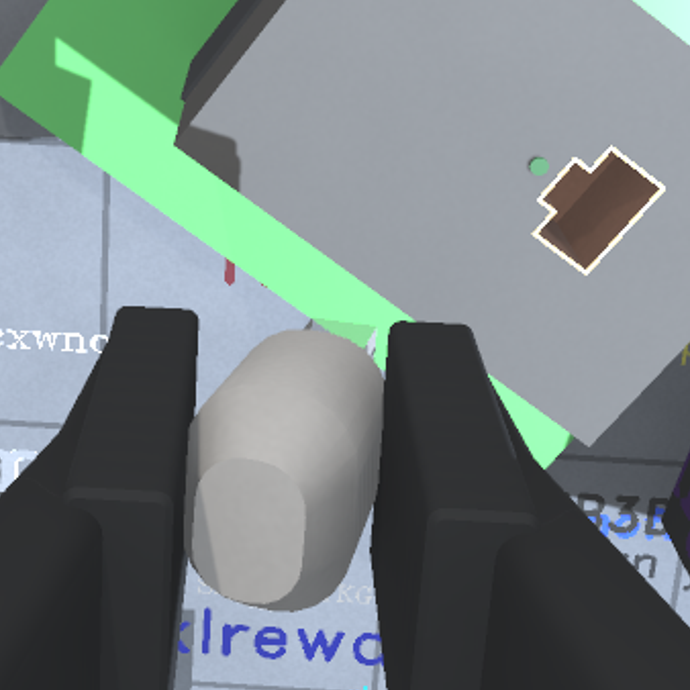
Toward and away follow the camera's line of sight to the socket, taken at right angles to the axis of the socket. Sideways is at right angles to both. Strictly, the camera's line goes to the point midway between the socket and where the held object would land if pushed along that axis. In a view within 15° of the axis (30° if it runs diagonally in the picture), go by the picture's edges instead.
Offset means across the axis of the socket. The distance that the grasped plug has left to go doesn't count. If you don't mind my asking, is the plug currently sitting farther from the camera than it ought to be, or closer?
farther

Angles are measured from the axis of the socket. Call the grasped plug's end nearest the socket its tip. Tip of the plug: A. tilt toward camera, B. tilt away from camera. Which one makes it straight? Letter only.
A

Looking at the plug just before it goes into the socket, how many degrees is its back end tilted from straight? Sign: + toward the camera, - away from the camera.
+14°

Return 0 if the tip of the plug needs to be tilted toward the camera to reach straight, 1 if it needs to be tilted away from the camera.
0

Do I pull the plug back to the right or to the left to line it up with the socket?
right

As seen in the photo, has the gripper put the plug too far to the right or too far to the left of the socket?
It has put it too far to the left.

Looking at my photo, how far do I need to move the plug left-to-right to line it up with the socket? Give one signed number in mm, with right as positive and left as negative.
+31.3 mm

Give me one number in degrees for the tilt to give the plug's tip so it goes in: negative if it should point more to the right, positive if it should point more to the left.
+9°

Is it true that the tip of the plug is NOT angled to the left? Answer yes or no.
yes

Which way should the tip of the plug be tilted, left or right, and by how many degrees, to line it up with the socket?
Left, 9 degrees

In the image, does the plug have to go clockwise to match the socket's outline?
Yes.

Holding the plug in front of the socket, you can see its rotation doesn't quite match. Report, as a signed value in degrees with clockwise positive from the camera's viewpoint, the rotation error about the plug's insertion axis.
-34 degrees

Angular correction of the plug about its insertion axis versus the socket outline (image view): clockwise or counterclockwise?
clockwise
